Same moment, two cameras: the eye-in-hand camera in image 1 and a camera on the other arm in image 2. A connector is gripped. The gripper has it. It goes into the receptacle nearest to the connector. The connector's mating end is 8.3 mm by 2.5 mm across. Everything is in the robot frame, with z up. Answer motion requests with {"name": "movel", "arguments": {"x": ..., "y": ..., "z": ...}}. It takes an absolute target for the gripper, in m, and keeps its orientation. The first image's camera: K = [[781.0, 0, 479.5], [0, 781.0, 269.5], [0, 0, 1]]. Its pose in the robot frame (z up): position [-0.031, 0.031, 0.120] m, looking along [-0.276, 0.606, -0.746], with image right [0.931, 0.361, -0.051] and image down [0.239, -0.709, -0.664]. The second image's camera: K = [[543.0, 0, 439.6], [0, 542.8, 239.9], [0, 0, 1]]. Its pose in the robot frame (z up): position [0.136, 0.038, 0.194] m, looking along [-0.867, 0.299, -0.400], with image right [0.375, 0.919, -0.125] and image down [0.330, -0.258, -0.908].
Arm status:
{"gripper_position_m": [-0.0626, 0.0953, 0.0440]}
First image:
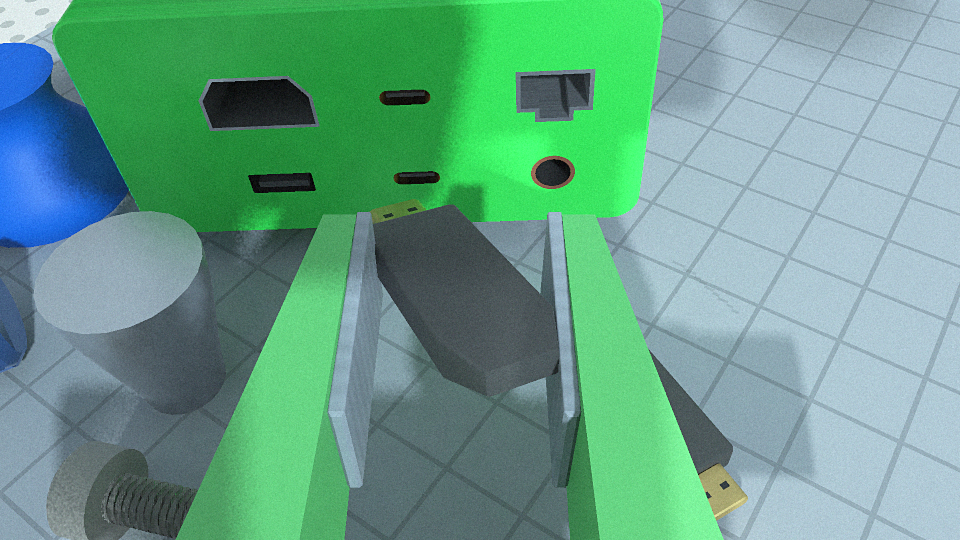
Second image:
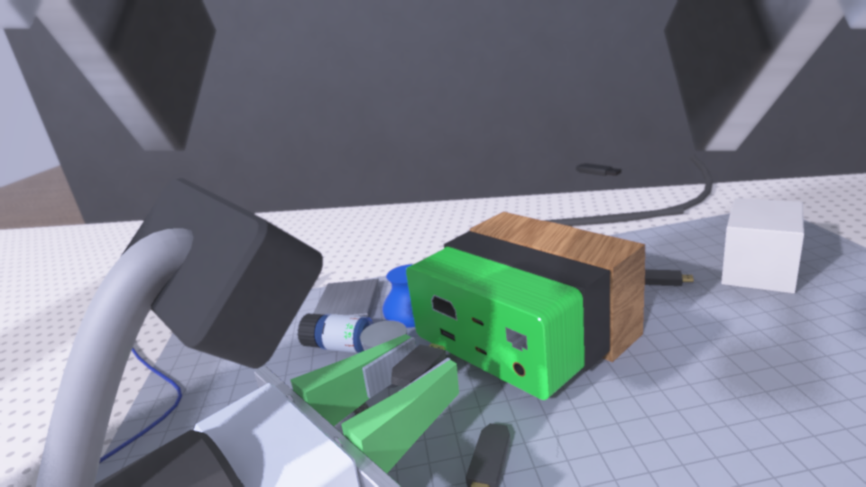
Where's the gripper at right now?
[-0.0626, 0.0953, 0.0440]
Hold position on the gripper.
{"name": "movel", "arguments": {"x": -0.0626, "y": 0.0953, "z": 0.0440}}
